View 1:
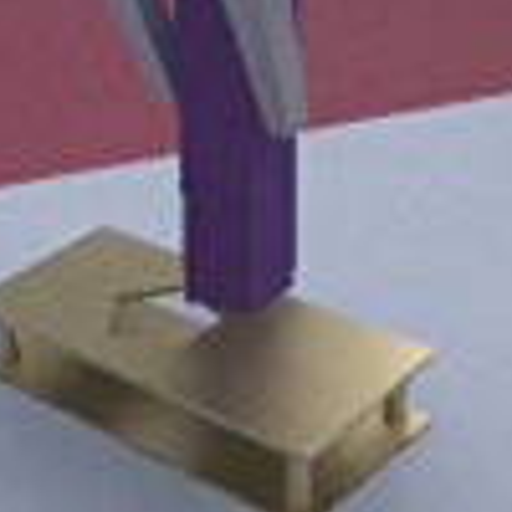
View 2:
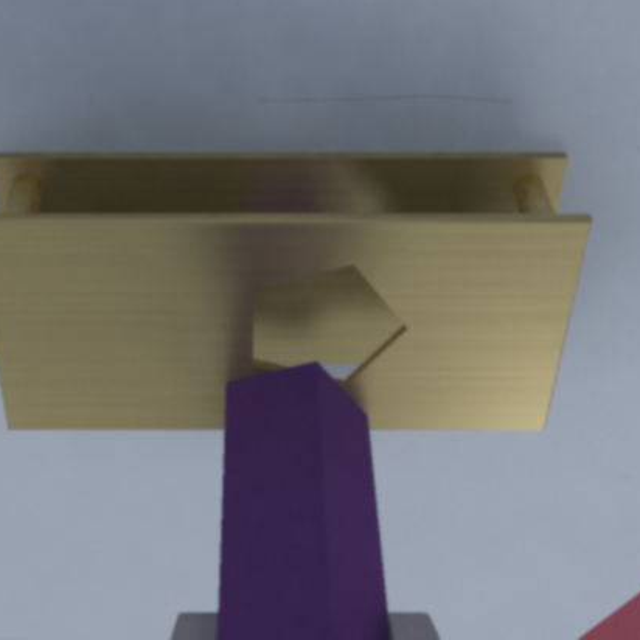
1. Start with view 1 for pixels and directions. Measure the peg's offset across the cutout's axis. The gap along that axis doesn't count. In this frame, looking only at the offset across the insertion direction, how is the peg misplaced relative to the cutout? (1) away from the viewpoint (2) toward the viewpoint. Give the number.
1

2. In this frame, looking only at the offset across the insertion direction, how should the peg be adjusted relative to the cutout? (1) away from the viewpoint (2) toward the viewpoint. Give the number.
2

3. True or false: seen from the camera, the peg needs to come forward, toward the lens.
True

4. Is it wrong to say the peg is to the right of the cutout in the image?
No

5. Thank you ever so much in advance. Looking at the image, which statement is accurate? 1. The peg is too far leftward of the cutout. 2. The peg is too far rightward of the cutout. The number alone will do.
2

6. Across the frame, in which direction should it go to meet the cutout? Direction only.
left
